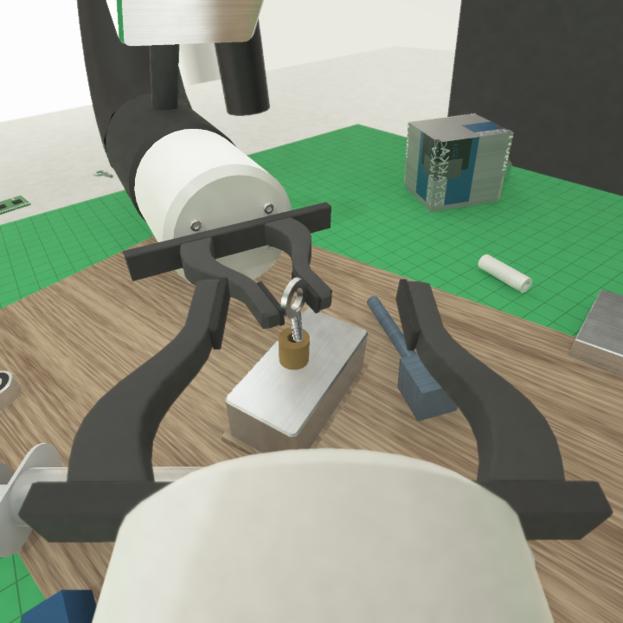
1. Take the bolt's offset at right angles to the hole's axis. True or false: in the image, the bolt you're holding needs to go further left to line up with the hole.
True

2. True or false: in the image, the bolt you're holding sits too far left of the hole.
False

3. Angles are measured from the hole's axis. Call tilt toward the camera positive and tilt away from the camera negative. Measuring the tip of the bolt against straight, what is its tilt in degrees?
-2.3°

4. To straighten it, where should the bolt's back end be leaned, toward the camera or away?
It should be leaned away from the camera.

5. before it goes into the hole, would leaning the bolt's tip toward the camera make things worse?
no

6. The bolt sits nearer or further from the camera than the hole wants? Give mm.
Nearer, 3.3 mm.

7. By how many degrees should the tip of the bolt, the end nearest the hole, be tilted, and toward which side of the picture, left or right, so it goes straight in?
4.6° to the left

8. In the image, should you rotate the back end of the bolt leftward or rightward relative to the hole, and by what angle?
Rightward, 4.6°

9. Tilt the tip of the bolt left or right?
Left
